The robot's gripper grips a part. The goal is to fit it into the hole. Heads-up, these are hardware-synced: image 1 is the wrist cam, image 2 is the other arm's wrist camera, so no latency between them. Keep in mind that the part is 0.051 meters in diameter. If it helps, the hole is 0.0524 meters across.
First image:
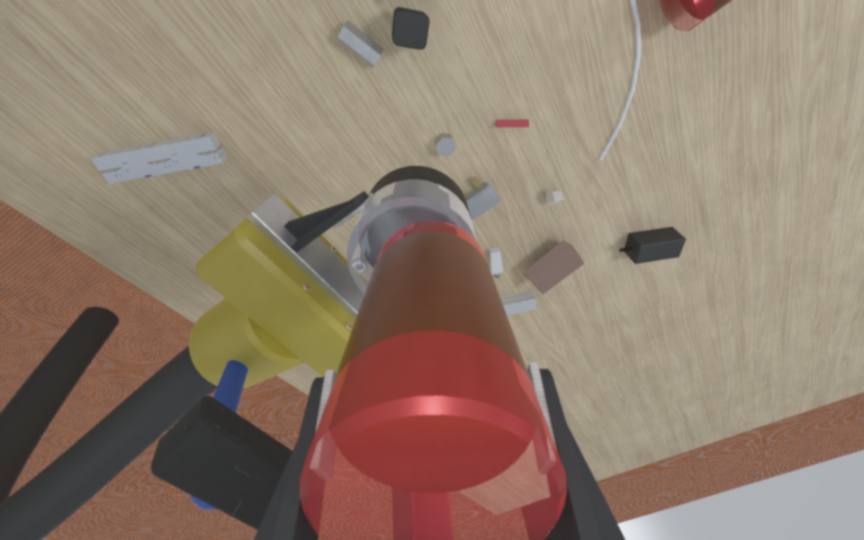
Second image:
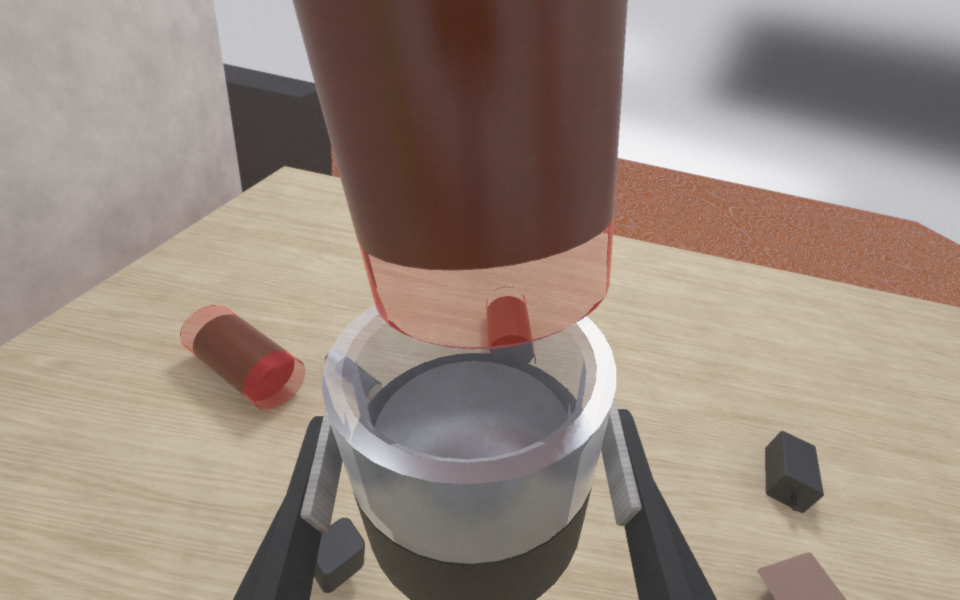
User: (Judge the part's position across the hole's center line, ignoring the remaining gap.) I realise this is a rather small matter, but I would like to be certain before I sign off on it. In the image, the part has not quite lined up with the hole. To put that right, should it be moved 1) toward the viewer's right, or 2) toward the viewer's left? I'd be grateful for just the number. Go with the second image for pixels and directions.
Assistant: 2
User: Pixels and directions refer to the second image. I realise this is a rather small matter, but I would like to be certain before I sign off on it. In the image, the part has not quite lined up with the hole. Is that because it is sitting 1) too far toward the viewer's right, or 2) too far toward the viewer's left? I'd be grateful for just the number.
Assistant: 1
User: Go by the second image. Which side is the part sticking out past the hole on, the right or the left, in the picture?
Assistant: right
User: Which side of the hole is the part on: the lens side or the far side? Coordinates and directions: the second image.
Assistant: the far side
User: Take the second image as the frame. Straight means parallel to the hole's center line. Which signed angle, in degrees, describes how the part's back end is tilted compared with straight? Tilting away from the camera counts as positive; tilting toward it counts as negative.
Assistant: +4°
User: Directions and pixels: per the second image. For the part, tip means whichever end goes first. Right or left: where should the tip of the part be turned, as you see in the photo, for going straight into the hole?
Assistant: left
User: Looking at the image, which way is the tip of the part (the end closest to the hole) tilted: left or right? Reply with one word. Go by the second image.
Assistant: right
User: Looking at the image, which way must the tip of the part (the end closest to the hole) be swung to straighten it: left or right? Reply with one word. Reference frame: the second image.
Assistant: left
